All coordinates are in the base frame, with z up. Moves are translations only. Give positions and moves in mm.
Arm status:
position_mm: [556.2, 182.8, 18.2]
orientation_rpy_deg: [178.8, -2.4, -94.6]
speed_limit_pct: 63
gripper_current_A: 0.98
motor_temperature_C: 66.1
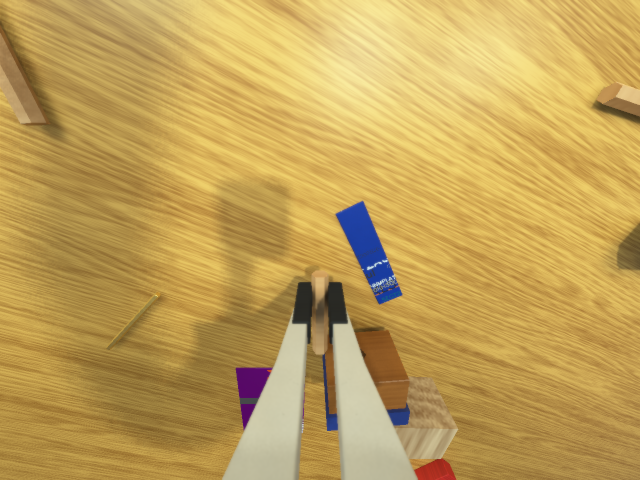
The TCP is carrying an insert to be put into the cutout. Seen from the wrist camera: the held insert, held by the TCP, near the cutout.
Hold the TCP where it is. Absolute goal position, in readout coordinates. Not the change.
[556.2, 182.8, 18.2]
